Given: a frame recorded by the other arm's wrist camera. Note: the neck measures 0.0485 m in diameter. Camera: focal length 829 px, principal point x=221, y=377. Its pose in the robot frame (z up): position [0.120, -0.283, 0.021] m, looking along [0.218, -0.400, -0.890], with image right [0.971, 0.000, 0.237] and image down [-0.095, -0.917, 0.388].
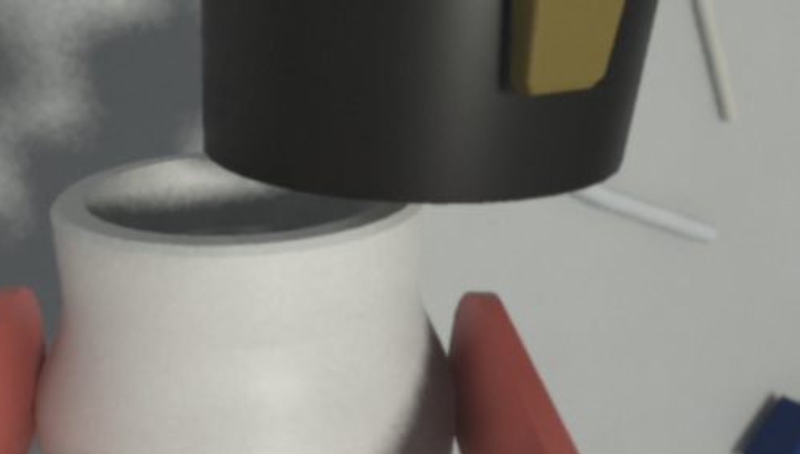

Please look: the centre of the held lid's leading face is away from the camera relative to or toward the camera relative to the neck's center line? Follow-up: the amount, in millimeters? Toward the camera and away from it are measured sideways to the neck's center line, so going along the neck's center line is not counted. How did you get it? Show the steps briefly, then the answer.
Leading end at x=403, y=146, neck at x=235, y=188
Gap along the axis ≈ 3.0 mm
Pushed straight on, it lands at x=402, y=168
Its miss has a component of 16.8 px away from the camera
Scale that way ≈ 1.88 px/mm
Offset = 16.8 / 1.88 = 8.9 mm
Final answer: Away, 8.9 mm
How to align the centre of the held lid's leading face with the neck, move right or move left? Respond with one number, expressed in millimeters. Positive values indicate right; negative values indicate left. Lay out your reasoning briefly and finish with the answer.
Leading end at x=403, y=146, neck at x=235, y=188
Gap along the axis ≈ 3.0 mm
Pushed straight on, it lands at x=402, y=168
Its miss has a component of 166.4 px right
Scale that way ≈ 7.51 px/mm
Offset = 166.4 / 7.51 = 22.2 mm
Final answer: -22.2
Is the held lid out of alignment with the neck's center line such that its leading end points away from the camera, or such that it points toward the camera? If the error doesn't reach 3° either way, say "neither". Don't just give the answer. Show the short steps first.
If it were straight, the held lid would be seen about 78° from end-on
It's seen about 77° from end-on
Its rear end leans 78 - 77 = 1° toward the camera, so its leading end points away from the camera
Final answer: neither
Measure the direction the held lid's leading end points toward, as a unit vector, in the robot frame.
[0.03, -1.00, -0.08]
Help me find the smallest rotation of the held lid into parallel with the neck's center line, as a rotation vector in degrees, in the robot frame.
[-1, 0, 2]
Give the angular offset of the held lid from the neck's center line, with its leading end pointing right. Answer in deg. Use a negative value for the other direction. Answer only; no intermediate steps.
-2
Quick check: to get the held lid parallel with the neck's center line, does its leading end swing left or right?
Right
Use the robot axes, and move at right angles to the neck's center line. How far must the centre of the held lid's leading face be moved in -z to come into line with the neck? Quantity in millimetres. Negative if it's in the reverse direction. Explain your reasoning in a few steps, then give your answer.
Move right ≈ -22.2 mm, along [0.94, 0.04, 0.34]
Move away from the camera ≈ -8.9 mm, along [0.34, 0.07, -0.94]
z: -22.2 × 0.34 + -8.9 × -0.94 = 0.8 mm
Final answer: -0.8
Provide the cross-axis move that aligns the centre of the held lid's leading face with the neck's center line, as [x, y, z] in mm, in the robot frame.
[-23.8, -1.5, 0.8]
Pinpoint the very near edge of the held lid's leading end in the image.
x=424, y=204
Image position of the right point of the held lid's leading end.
x=611, y=149
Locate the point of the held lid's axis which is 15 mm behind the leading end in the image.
x=414, y=26
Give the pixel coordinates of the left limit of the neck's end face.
x=63, y=191
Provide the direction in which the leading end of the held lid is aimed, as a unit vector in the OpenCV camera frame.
[0.01, 0.88, 0.48]
